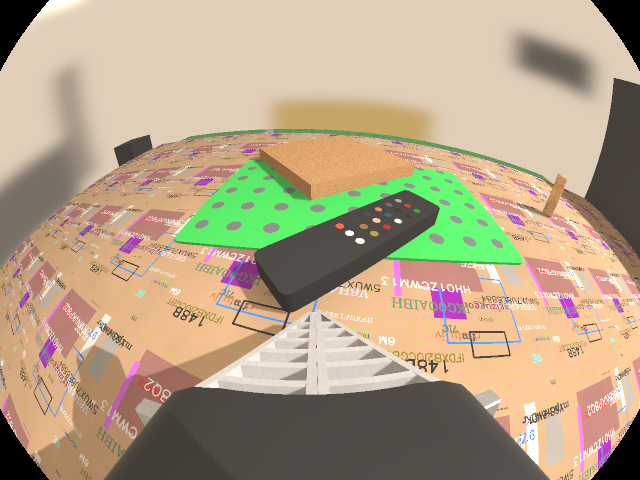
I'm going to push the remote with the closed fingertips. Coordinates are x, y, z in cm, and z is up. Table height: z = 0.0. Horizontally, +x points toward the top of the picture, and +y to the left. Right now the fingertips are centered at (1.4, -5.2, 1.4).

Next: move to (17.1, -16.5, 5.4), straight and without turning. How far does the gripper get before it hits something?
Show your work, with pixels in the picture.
Path of the gripper's tip: (315, 323) to (422, 164)
Height above the table: 1.4 cm to 5.4 cm
Nothing is in the way.
Answer: All the way
